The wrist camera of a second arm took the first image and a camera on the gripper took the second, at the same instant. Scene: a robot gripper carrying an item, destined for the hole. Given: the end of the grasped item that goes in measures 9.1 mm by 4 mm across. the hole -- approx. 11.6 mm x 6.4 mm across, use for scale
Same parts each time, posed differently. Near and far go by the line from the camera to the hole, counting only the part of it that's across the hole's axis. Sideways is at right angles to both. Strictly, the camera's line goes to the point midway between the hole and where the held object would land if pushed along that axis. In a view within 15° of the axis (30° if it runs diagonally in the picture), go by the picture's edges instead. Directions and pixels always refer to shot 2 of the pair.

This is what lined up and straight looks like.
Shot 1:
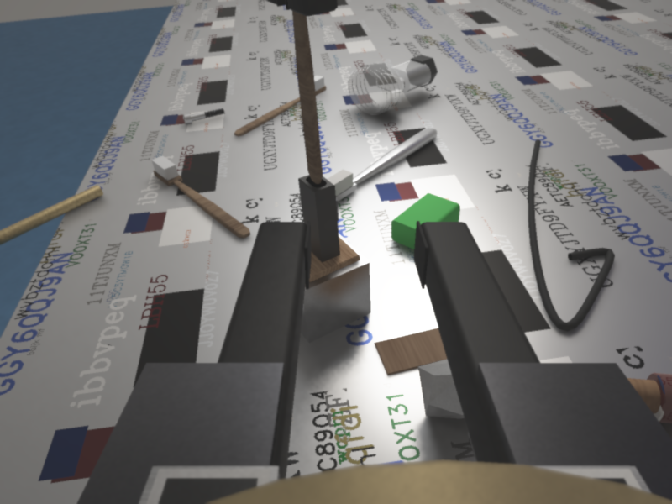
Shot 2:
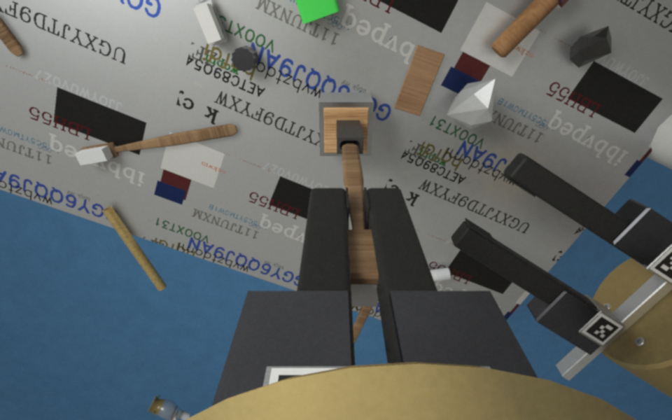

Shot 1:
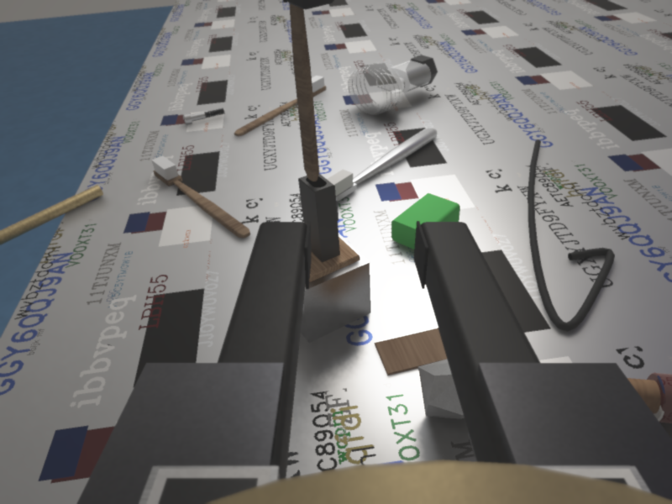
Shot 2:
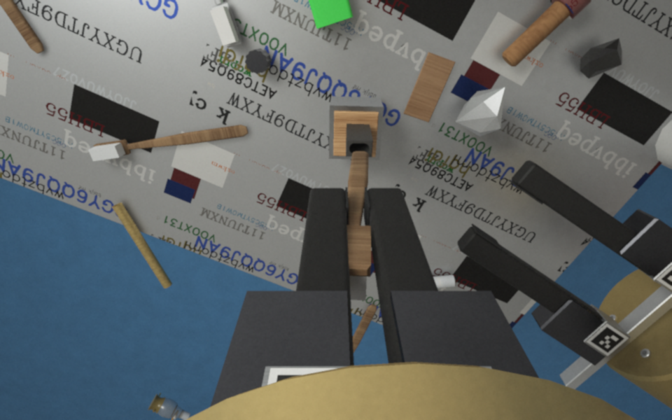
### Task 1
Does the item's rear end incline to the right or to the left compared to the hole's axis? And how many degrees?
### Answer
left, 3 degrees

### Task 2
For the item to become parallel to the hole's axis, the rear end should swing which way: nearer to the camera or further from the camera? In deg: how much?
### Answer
further, 3 degrees
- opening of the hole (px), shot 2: [359, 148]

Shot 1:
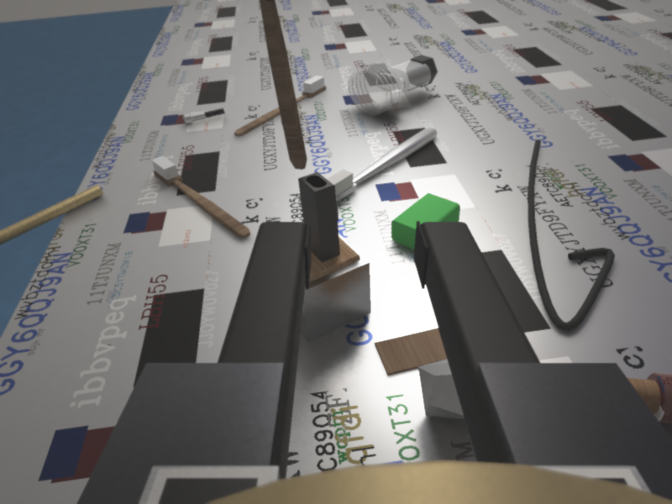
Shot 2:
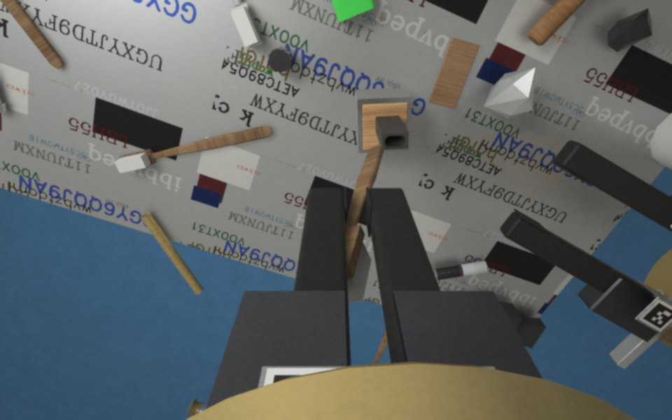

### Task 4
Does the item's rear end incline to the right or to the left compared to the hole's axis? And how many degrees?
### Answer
left, 10 degrees

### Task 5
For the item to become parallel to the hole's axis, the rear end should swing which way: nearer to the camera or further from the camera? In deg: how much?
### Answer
further, 5 degrees
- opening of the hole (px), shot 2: [395, 141]
